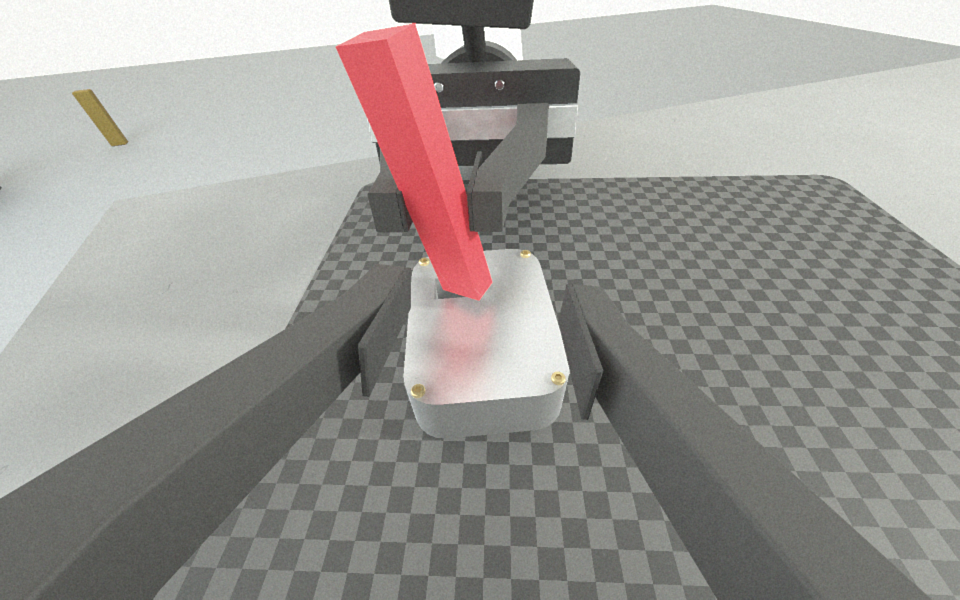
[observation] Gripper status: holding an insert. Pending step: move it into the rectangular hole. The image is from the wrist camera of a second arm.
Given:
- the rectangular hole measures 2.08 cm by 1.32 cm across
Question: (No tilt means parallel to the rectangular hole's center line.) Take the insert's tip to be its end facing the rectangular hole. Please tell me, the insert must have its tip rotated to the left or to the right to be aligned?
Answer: To the left.
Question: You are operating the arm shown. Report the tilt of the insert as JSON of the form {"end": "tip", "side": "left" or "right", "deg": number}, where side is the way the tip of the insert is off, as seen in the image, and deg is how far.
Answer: {"end": "tip", "side": "right", "deg": 11}
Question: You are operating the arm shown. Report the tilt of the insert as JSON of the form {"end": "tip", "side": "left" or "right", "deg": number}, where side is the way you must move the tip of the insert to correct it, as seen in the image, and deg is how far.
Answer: {"end": "tip", "side": "left", "deg": 11}
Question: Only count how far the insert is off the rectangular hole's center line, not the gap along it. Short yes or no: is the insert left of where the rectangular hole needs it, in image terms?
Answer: No
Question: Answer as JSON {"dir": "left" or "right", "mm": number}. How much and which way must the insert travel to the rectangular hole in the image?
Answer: {"dir": "left", "mm": 3.8}
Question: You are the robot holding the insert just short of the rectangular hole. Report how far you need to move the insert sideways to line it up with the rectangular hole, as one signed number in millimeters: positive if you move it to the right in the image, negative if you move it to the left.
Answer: -3.8 mm
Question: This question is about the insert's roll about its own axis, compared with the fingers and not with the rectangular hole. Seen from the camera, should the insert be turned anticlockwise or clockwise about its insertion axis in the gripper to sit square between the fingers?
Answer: Anticlockwise
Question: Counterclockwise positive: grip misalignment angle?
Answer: -28°
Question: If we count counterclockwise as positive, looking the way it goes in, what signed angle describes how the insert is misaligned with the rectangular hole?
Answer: -36°
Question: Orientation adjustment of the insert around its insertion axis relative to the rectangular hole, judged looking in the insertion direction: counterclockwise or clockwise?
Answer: counterclockwise
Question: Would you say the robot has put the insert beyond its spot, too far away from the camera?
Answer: No
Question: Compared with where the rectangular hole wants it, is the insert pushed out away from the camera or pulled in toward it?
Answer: Pulled in
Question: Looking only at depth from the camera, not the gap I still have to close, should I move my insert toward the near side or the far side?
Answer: Toward the far side.
